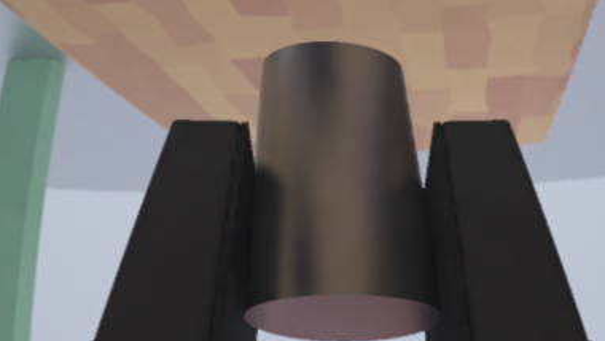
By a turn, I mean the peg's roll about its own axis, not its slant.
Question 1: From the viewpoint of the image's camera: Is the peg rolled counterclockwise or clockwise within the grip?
clockwise

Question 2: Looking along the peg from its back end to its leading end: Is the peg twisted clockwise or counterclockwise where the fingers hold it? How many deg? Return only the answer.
clockwise, 6.5°

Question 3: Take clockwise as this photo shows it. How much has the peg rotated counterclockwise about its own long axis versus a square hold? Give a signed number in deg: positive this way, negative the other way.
-6.5

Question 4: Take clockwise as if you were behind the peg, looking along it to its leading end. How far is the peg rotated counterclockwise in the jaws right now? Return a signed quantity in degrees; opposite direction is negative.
-6.5
